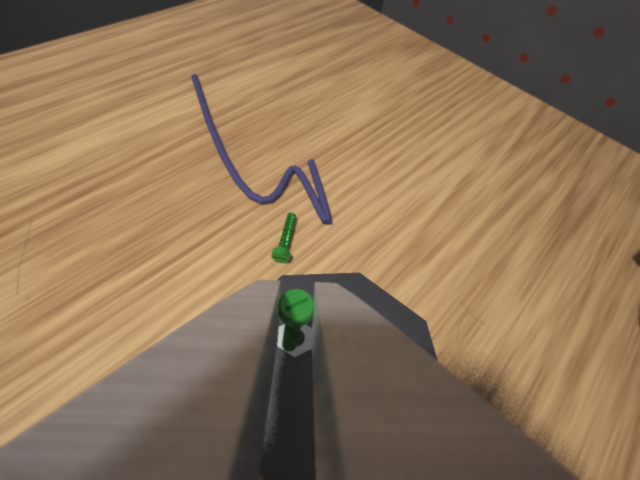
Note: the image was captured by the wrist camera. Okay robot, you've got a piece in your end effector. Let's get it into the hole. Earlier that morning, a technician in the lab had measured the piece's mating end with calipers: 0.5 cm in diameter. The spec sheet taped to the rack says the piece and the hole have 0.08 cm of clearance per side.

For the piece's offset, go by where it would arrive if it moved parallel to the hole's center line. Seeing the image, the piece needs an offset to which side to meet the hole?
The right

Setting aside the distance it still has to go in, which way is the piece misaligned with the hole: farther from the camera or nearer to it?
Nearer
